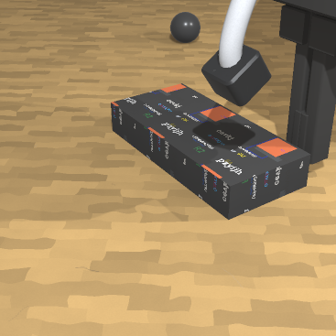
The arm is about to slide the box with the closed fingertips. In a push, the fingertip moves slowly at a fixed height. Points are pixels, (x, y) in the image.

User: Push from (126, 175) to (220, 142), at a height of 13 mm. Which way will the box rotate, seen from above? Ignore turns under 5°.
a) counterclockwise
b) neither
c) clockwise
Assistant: a
